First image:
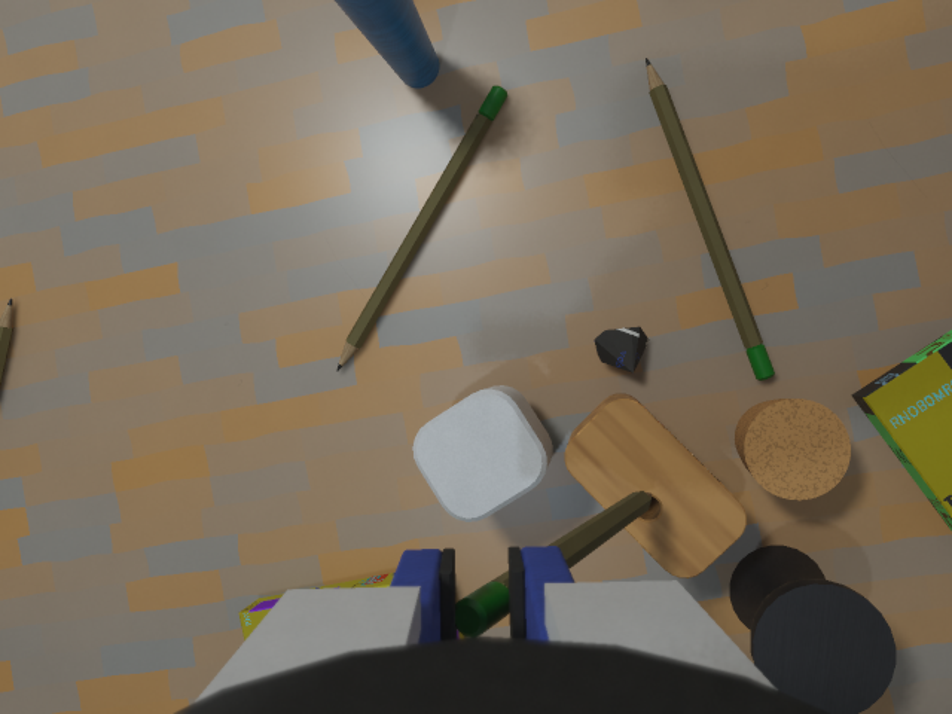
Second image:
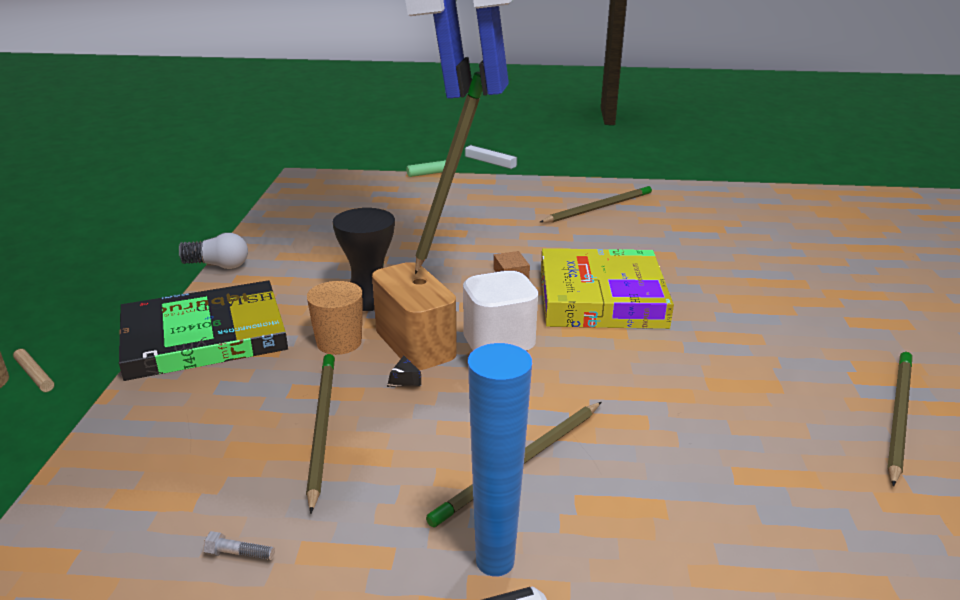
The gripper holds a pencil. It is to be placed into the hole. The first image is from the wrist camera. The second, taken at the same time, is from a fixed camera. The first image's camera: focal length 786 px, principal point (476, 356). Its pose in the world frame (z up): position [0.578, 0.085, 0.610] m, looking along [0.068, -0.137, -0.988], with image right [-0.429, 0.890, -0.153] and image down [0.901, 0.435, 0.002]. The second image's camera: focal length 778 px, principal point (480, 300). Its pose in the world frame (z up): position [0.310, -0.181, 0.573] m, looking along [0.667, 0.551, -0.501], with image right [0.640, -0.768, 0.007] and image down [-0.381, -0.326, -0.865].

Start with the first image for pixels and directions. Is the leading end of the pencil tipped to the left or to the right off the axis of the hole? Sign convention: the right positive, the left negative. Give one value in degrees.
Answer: +18
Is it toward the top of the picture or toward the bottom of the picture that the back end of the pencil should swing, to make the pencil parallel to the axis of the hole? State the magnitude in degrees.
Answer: Up, 1°
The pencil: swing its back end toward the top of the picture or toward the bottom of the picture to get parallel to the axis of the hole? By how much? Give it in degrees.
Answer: Up, 1°
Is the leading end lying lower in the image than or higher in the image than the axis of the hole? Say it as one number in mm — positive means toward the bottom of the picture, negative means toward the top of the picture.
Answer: -6
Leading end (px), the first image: (650, 494)
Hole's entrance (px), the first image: (648, 508)
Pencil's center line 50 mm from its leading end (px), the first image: (604, 525)
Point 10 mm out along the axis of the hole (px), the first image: (649, 514)
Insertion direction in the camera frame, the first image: [0.15, 0.00, 0.99]
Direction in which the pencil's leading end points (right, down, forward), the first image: [0.45, -0.02, 0.89]
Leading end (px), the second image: (415, 273)
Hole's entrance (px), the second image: (419, 280)
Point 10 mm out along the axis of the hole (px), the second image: (419, 266)
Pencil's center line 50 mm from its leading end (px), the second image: (438, 205)
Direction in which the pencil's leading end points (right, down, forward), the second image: [-0.31, 0.79, 0.53]
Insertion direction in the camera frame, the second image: [-0.01, 0.87, 0.50]
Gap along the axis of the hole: 8 mm
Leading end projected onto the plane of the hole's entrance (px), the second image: (415, 285)
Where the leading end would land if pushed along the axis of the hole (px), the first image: (649, 490)
